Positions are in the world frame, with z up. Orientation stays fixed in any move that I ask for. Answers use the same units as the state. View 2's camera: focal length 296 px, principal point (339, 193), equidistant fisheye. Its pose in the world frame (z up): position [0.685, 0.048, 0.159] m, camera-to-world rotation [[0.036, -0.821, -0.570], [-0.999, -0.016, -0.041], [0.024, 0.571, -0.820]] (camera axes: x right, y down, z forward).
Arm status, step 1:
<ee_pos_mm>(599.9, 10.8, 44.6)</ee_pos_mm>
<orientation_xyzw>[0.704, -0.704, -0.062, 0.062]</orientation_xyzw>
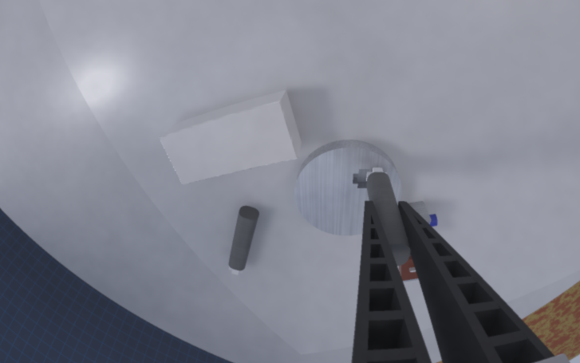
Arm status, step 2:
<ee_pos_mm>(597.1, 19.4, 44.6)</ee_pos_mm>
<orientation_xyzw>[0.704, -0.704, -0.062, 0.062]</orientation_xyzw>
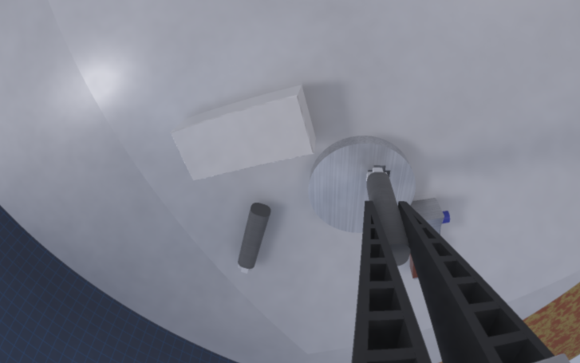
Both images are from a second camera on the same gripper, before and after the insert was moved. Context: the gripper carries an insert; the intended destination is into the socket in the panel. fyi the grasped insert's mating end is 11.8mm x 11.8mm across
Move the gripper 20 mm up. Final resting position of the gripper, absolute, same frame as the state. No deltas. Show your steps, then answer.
Now at (597.1, 19.4, 44.6)
Move by (0.0, 0.0, 20.0)
x: 597.1 + 0.0 = 597.1
y: 19.4 + 0.0 = 19.4
z: 44.6 + 20.0 = 64.6
So: (597.1, 19.4, 64.6)
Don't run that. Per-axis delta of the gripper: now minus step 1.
(-2.8, 8.6, 0.0)
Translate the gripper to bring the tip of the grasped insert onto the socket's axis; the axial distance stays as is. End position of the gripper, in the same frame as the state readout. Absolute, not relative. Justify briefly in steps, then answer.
Now at (597.1, 19.4, 44.6)
Move by (-0.1, -1.6, 0.0)
x: 597.1 - 0.1 = 597.0
y: 19.4 - 1.6 = 17.8
z: 44.6 + 0.0 = 44.6
So: (597.0, 17.8, 44.6)
